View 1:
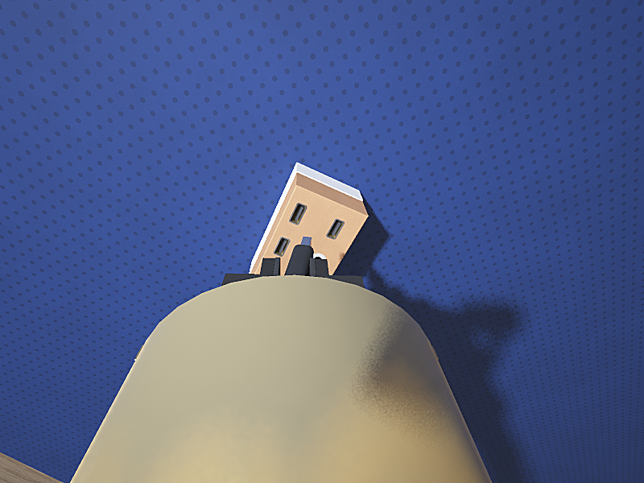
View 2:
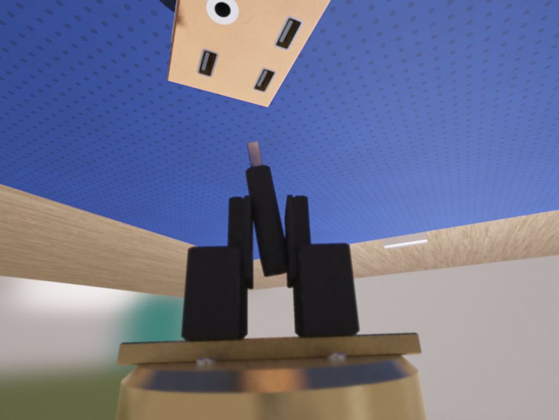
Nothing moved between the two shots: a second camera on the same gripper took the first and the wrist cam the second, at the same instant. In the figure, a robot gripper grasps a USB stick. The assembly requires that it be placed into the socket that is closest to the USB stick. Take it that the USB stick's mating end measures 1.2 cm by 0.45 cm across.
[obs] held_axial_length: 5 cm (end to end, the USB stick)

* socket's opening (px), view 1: (297, 214)
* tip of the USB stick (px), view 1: (307, 246)
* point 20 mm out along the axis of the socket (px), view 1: (297, 229)
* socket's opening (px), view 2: (264, 80)
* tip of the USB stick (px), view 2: (253, 150)
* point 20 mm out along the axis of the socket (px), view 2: (264, 116)
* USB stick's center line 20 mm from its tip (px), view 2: (261, 194)
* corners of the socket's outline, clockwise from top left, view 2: (263, 68), (275, 72), (264, 91), (253, 88)
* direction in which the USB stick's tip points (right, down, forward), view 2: [-0.19, -0.91, 0.36]
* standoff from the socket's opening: 37 mm
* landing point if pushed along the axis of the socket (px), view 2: (253, 79)
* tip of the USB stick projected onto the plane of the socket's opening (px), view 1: (306, 214)
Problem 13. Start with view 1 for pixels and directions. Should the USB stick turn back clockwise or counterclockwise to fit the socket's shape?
clockwise
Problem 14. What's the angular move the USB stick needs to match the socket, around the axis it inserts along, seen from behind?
22.3 degrees clockwise
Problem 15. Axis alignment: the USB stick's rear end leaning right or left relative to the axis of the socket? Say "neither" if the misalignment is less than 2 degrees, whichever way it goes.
left
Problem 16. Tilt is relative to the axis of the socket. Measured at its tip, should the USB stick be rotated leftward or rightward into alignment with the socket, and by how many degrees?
Leftward, 9.1°
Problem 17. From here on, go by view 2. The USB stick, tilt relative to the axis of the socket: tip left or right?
left
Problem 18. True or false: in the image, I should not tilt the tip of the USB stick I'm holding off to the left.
True
